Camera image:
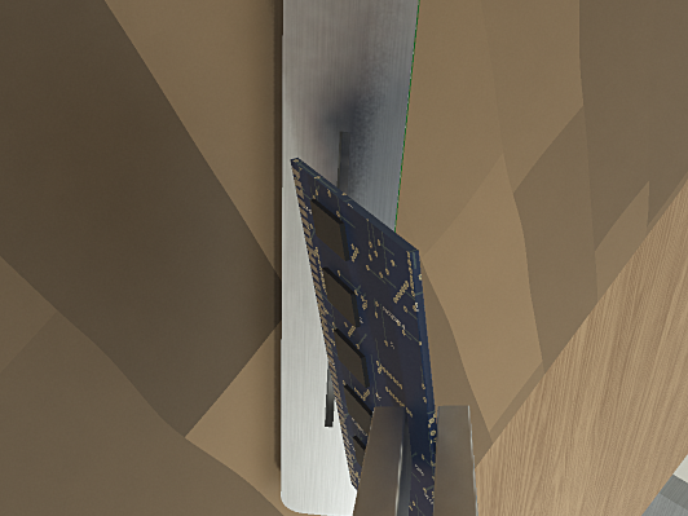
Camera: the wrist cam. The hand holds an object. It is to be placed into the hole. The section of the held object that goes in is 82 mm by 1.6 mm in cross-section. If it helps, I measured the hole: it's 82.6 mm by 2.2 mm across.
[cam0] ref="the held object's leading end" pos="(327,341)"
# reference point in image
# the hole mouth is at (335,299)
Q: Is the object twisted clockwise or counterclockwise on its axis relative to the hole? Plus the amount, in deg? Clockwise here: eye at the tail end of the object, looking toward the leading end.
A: Counterclockwise, 10°

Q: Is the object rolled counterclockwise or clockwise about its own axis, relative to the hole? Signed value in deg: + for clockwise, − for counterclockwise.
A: -10

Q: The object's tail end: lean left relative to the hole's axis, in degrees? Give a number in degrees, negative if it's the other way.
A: -28

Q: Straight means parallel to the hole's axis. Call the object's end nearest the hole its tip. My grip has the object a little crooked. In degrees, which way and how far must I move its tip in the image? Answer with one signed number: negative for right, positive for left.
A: -28°

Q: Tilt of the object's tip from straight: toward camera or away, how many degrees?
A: Away, 16°

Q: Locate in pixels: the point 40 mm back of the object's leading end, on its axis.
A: (414,433)

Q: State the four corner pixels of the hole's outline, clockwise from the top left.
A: (339,137), (350,138), (333,423), (324,423)

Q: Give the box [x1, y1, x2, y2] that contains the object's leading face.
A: [291, 166, 355, 477]

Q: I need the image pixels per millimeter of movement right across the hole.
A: 4.4

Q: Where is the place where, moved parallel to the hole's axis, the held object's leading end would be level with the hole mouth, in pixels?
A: (335,299)

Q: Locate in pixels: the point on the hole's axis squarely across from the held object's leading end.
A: (328,342)

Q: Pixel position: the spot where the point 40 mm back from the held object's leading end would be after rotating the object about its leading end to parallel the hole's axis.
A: (303,474)
